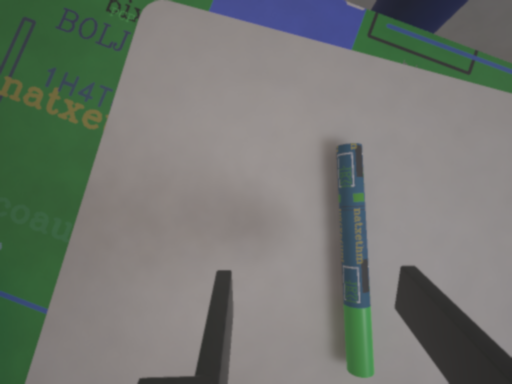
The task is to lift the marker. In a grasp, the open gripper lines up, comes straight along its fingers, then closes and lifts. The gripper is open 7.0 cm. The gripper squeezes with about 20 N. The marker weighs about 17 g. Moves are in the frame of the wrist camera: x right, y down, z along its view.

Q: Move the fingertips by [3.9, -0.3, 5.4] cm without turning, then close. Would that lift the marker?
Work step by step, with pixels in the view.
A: Open fingertips: [302, 254] and [414, 251]
Their height above the table: 1.1 cm
Way in: clear.
The fingers overlap it by 0.9 cm from their tips.
Width at the pads: 1.5 cm
Once gripped, the pads press on it about 5° from head-on.
Weight: about 17 g
Center of mass: [354, 255]
The pads can hold that.
Answer: Yes

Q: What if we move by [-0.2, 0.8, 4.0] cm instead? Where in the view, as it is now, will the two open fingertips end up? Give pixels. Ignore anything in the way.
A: [235, 280] and [358, 276]

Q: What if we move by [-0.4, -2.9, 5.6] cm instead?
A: [234, 212] and [345, 209]

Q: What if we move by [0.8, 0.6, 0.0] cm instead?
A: [251, 303] and [414, 299]

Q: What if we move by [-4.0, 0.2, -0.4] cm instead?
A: [135, 300] and [305, 295]
